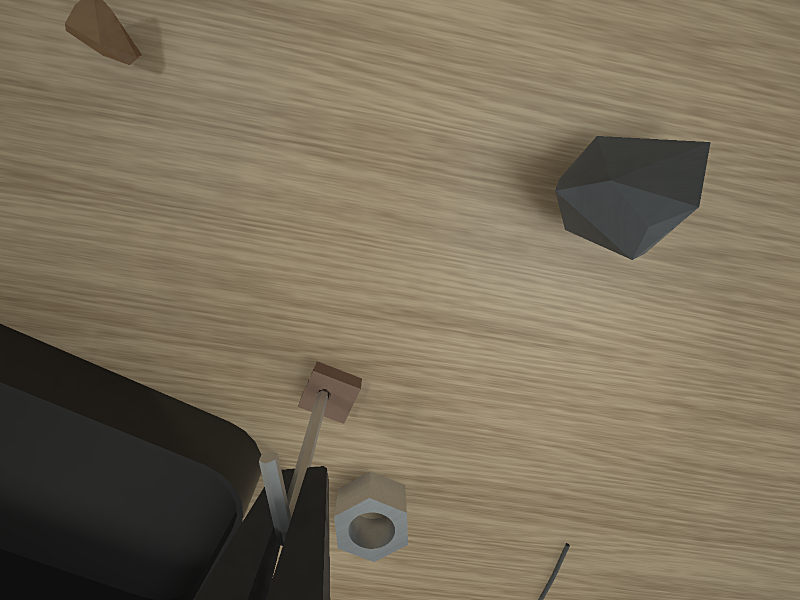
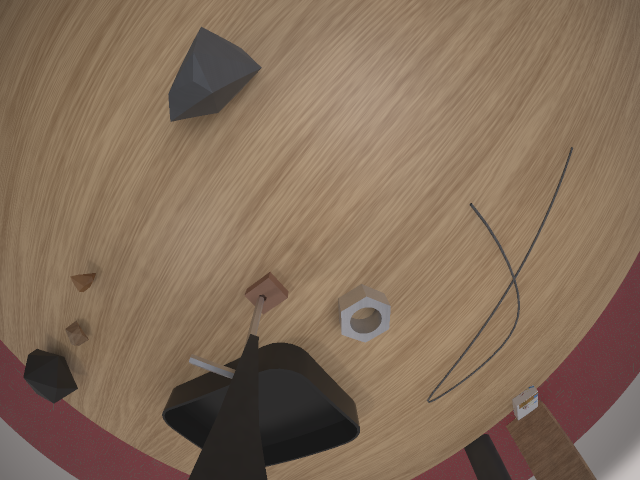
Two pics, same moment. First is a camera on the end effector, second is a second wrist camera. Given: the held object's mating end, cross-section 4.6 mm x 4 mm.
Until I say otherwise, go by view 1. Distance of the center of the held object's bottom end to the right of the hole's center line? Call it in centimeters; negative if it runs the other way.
-0.03

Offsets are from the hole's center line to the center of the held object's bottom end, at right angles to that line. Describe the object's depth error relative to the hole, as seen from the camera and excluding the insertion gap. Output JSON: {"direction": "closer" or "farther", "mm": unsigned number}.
{"direction": "closer", "mm": 0.8}

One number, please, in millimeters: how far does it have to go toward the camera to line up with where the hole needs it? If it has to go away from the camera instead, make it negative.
-0.8 mm

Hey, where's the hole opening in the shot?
(323, 395)

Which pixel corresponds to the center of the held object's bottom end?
(322, 394)

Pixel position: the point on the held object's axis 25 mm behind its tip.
(312, 431)

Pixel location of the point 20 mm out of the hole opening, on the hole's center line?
(316, 423)

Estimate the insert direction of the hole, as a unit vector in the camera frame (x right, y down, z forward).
[-0.03, -0.32, 0.95]

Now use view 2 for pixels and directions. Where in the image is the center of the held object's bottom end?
(260, 299)

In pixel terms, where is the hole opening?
(262, 298)

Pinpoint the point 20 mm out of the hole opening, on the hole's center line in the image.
(258, 315)

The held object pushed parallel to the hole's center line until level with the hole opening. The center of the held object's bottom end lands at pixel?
(261, 298)

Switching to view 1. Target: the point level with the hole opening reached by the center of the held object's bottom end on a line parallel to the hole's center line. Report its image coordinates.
(323, 393)

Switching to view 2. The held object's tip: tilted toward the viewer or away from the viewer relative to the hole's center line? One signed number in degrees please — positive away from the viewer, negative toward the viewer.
0
